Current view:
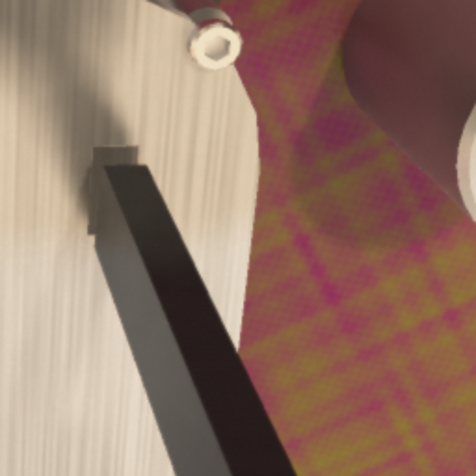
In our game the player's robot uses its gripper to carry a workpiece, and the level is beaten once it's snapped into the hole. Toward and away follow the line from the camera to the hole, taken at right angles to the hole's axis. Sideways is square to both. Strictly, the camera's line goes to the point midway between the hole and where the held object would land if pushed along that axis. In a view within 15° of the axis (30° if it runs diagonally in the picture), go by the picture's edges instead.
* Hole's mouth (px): [113, 191]
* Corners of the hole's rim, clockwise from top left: [93, 147], [139, 146], [132, 232], [88, 234]
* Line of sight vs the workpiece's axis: 37°
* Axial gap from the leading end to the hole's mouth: 2.7 mm
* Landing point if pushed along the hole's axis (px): [113, 191]
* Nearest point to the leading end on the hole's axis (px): [120, 205]
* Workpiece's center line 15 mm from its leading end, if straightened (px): [163, 304]

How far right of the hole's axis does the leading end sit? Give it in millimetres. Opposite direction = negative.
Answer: 0.0

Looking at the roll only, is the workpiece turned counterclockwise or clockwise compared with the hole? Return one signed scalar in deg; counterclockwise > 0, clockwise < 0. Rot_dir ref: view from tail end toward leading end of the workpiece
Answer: -1

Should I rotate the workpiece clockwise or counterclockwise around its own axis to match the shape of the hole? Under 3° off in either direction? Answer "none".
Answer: none

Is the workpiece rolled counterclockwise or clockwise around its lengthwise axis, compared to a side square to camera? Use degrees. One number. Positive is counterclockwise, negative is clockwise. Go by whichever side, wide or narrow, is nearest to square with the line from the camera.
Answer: -24

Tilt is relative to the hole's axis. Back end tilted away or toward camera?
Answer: away

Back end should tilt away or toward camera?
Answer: toward

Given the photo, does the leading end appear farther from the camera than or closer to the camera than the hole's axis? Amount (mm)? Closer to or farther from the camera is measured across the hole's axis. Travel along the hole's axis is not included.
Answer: 0.1 mm farther
